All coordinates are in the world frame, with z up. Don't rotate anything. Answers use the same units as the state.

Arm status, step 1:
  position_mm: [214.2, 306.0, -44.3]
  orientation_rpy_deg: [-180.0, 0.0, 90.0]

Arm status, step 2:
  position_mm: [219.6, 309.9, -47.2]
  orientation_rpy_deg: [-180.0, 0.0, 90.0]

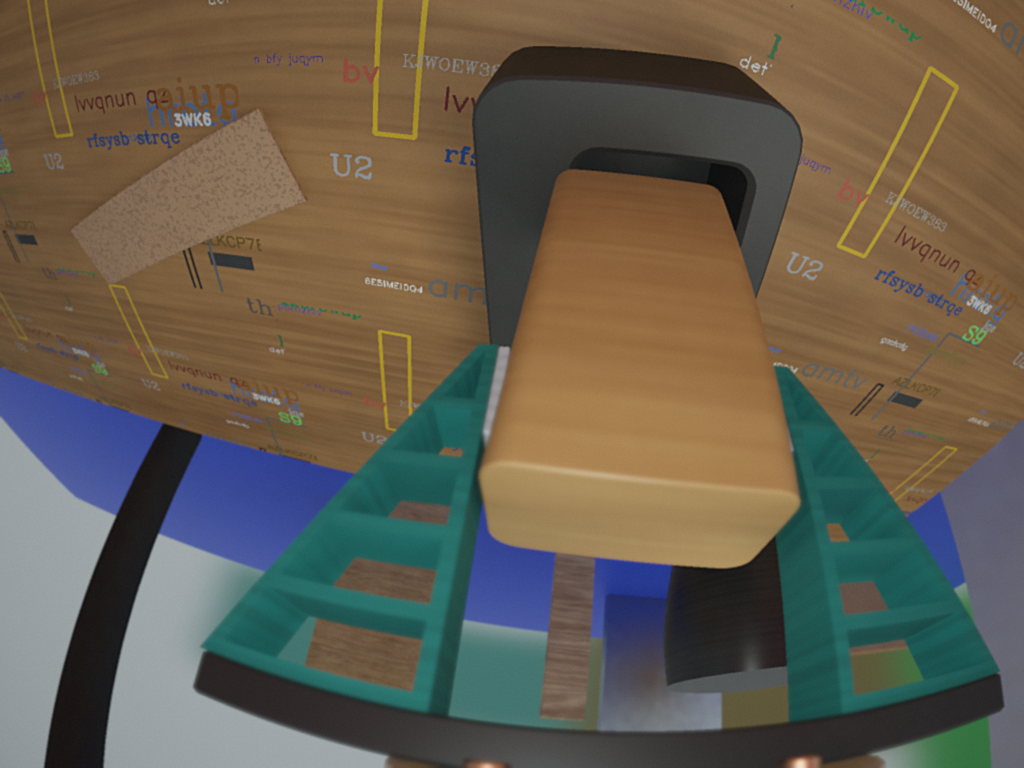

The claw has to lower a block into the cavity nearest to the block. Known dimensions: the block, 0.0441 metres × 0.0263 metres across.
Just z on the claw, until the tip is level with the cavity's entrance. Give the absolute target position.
[219.6, 309.9, -48.7]
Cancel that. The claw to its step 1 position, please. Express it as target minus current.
[-5.4, -3.9, 2.9]
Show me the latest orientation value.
[-180.0, 0.0, 90.0]
